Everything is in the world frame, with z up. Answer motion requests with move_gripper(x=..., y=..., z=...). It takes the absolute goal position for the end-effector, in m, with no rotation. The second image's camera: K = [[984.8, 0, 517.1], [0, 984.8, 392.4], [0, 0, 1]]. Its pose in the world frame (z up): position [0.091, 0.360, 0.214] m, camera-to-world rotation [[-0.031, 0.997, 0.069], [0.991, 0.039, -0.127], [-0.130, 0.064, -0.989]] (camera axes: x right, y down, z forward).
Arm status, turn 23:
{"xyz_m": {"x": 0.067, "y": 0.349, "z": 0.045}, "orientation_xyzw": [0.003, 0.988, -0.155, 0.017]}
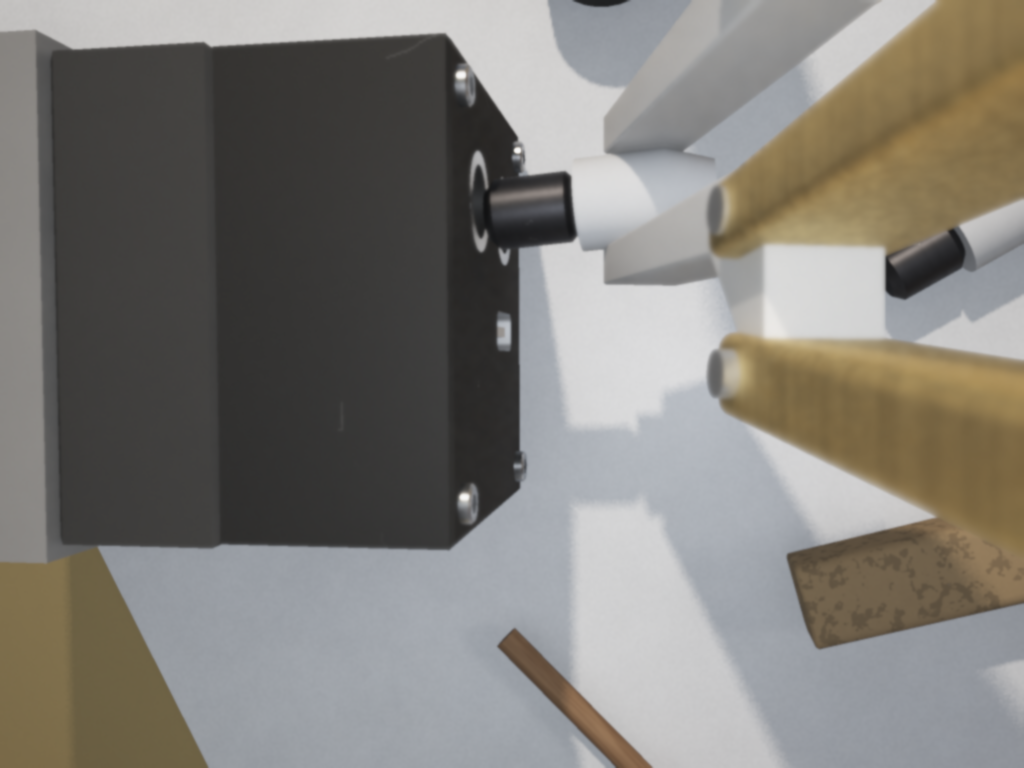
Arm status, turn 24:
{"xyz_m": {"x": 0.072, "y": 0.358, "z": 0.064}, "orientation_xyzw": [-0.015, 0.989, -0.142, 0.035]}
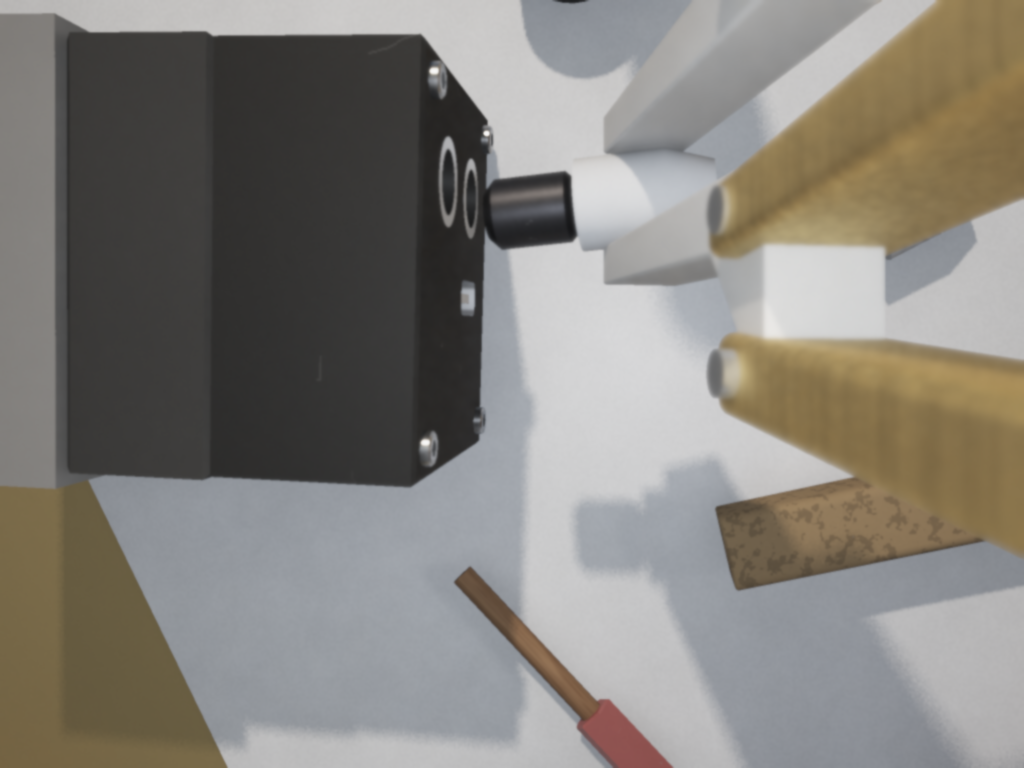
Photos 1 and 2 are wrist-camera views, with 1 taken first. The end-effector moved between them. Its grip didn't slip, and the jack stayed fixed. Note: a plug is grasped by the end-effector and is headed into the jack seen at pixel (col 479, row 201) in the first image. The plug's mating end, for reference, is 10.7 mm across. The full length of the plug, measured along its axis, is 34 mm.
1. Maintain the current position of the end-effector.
move_gripper(x=0.072, y=0.358, z=0.064)
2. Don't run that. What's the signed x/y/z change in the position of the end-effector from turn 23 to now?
{"x": 0.005, "y": 0.009, "z": 0.019}
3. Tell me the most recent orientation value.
[-0.015, 0.989, -0.142, 0.035]
